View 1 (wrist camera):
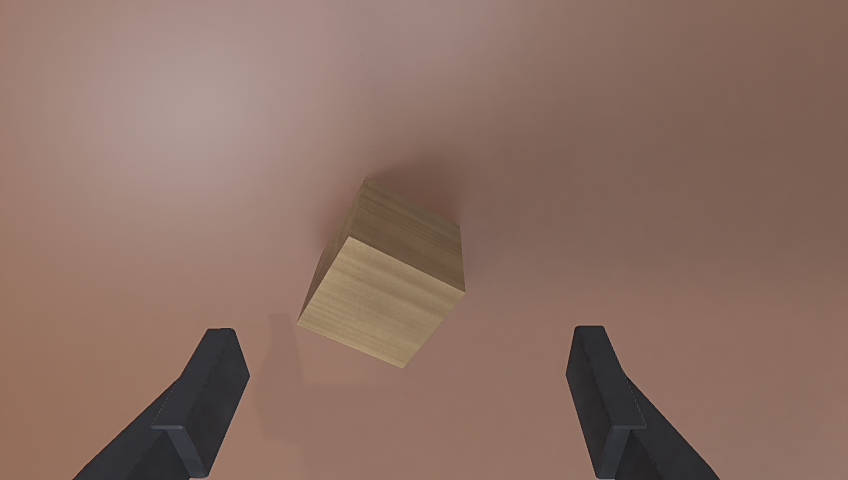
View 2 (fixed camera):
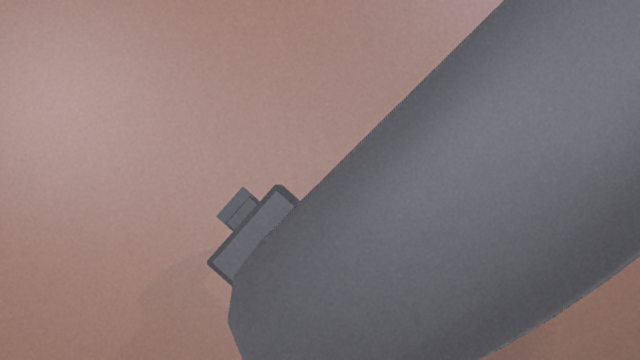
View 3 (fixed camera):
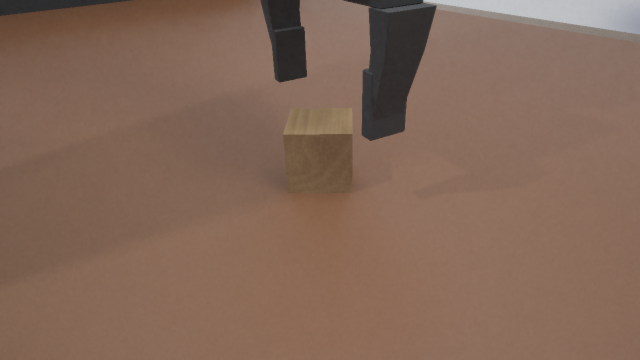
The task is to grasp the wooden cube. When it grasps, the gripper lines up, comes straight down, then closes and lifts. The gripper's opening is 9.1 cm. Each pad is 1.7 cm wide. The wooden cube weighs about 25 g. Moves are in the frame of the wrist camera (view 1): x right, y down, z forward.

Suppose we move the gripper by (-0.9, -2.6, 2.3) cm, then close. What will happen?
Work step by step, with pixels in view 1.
Open fingertips: (242, 259) and (519, 255)
Their height above the table: 0.8 cm
Way in: clear.
The fingers overlap it by 2.7 cm from their tips.
Width at the pads: 4.7 cm
Once gripped, the pads press on it head-on.
Weight: about 25 g
Center of mass: (384, 271), 0.1 cm horizontally from the middle of where it's gripped
The pads can hold that.
Answer: It's held firmly, and lifts cleanly.

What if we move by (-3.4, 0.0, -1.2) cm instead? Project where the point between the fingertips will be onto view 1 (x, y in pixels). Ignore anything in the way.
(269, 363)

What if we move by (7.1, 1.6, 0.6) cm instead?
(647, 402)

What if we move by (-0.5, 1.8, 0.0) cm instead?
(386, 418)

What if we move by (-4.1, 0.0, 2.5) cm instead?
(285, 333)

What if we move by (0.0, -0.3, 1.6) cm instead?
(406, 329)

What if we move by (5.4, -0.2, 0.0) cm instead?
(596, 343)

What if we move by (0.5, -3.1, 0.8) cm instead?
(423, 241)

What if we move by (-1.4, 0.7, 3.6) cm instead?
(368, 348)
